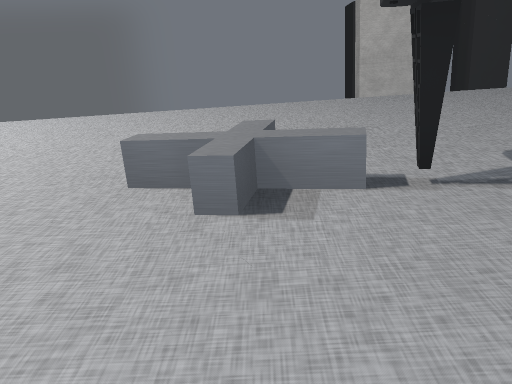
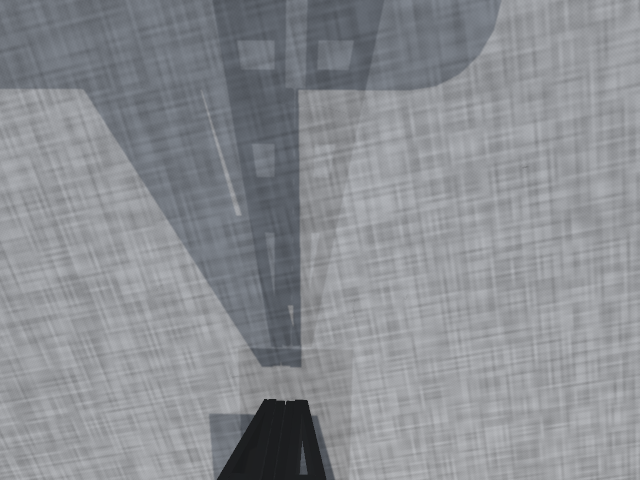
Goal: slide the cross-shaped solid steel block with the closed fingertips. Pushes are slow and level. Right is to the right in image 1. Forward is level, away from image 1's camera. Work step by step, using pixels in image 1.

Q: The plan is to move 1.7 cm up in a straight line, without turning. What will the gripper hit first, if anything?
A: Path of the gripper's tip: (423, 167) to (425, 140)
Height above the table: 1.0 cm to 2.7 cm
Nothing is in the way.
Answer: Nothing
